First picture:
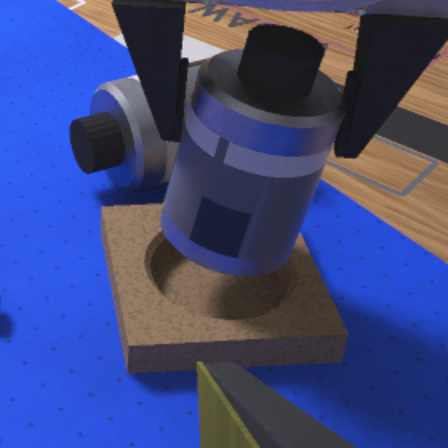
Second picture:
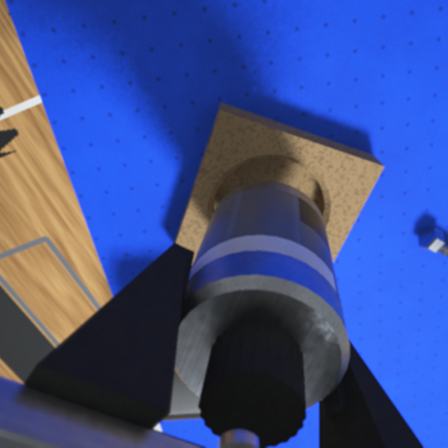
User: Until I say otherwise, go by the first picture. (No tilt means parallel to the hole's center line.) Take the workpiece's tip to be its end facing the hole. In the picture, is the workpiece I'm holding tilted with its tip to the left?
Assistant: Yes
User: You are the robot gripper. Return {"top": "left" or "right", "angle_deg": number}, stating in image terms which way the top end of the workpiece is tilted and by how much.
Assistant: {"top": "right", "angle_deg": 8.1}
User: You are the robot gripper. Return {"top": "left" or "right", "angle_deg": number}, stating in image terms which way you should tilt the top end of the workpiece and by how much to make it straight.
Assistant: {"top": "left", "angle_deg": 8.1}
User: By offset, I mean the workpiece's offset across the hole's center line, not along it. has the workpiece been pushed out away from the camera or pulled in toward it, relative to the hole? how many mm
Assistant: pushed out away from the camera, 2.8 mm
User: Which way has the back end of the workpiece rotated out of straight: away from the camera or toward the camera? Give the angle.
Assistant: Away from the camera, 2.6°
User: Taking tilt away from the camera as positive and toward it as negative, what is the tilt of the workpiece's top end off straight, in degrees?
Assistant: +2.6°
